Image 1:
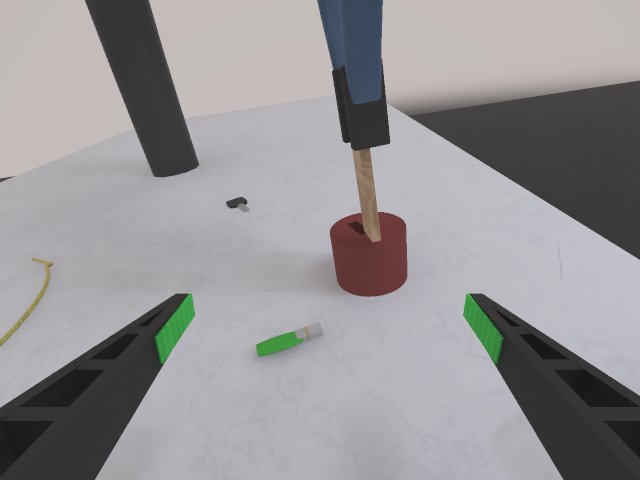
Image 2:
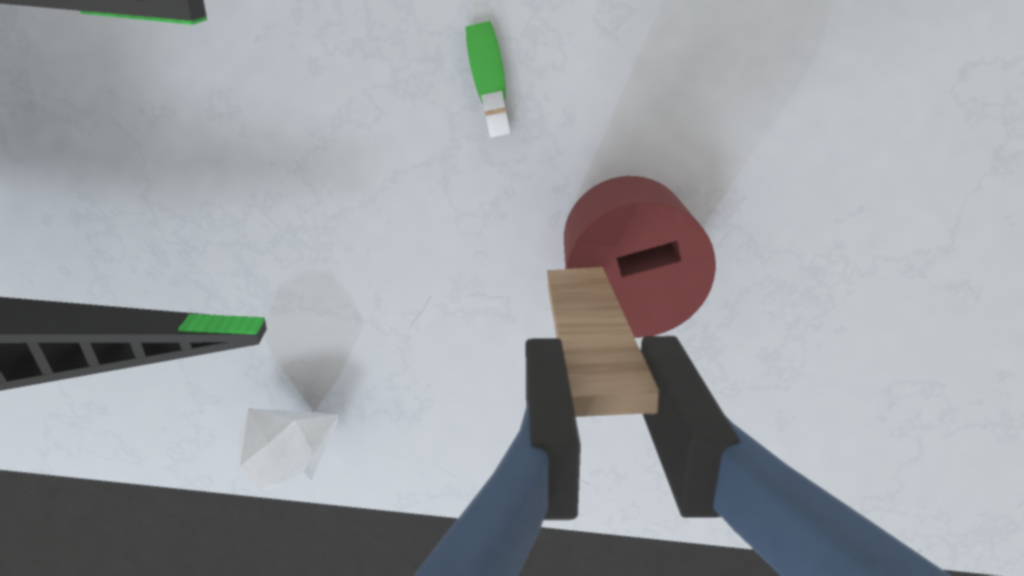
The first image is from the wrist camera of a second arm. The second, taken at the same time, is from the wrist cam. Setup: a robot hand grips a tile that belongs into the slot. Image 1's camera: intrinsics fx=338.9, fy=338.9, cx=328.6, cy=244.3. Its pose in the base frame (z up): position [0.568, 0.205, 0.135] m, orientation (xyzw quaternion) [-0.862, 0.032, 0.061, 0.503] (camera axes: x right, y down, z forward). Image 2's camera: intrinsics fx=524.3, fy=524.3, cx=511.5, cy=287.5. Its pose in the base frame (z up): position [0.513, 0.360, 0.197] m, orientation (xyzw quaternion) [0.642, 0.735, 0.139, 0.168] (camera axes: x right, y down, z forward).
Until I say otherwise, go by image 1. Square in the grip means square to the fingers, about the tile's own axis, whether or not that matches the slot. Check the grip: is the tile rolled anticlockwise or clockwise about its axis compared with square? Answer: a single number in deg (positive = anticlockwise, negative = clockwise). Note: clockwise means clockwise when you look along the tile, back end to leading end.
2
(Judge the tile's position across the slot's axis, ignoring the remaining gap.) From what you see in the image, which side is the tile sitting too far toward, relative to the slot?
The right
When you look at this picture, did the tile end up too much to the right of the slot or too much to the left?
right
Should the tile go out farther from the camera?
Yes
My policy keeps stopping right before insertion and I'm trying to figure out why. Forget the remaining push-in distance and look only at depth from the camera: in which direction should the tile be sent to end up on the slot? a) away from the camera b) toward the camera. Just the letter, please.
a
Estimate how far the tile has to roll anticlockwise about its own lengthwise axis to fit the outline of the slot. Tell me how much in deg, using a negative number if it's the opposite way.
15
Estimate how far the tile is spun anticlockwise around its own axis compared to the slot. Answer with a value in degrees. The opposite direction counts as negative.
-15
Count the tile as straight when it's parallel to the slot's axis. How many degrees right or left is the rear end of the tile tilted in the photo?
2° left.
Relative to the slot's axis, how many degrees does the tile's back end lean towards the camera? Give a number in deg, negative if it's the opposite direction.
-4
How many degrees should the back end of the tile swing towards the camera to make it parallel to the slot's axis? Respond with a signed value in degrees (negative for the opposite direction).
4
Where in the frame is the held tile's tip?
(372, 235)
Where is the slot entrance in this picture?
(358, 227)
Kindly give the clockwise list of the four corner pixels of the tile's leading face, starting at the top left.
(364, 231), (372, 229), (381, 240), (372, 242)
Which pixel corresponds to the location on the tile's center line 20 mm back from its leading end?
(367, 202)
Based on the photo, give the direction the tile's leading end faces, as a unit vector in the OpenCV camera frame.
[0.18, 0.89, 0.42]
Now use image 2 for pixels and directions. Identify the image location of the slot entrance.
(649, 259)
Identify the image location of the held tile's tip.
(574, 276)
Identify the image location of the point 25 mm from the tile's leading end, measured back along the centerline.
(584, 309)
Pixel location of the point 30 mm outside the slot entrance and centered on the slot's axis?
(667, 300)
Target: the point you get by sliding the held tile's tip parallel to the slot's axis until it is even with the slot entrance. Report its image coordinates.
(573, 269)
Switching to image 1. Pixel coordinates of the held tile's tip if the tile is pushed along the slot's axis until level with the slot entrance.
(373, 243)
